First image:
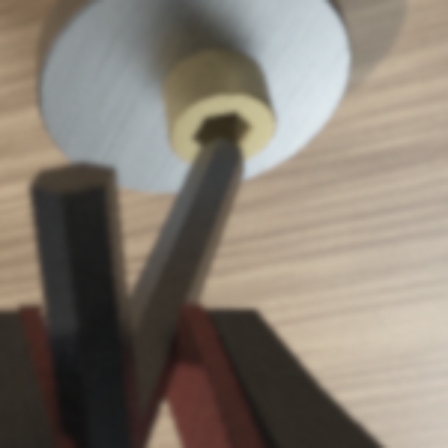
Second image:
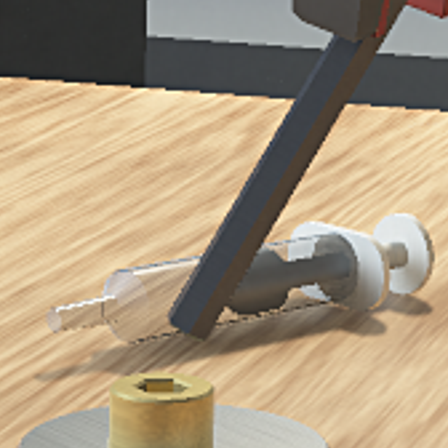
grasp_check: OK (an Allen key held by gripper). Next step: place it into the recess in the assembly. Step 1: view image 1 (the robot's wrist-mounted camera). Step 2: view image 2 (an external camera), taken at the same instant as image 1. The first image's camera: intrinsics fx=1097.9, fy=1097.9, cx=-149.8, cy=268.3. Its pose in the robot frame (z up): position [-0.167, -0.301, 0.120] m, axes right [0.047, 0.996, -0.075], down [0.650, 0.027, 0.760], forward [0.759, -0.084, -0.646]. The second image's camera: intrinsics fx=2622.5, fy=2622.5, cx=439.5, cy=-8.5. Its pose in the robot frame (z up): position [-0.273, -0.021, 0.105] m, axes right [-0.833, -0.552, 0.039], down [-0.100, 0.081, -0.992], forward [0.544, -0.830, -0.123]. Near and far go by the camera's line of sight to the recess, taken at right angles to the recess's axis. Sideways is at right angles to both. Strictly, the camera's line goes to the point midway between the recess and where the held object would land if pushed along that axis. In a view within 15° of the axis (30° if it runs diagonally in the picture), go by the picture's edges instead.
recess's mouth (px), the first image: (222, 132)
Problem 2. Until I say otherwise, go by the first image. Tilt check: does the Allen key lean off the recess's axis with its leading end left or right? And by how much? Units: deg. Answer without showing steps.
right, 11 degrees
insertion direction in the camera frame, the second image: [-0.04, 0.99, 0.12]
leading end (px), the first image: (221, 160)
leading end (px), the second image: (184, 330)
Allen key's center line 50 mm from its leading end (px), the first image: (134, 372)
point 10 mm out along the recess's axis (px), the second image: (164, 306)
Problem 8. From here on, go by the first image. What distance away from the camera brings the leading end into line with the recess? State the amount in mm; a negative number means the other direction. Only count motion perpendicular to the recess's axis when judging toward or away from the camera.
2.4
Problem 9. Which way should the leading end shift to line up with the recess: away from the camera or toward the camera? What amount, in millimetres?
away, 2.4 mm
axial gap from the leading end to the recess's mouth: 7.1 mm
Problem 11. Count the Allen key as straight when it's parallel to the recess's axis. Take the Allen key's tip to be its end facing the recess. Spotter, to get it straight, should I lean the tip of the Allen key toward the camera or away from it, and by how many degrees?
Toward the camera, 27°
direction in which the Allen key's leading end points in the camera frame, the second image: [-0.51, 0.86, 0.02]
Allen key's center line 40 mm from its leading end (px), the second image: (350, 51)
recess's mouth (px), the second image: (162, 385)
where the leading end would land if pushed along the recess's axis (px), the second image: (182, 386)
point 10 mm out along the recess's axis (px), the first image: (234, 190)
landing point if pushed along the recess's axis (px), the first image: (213, 120)
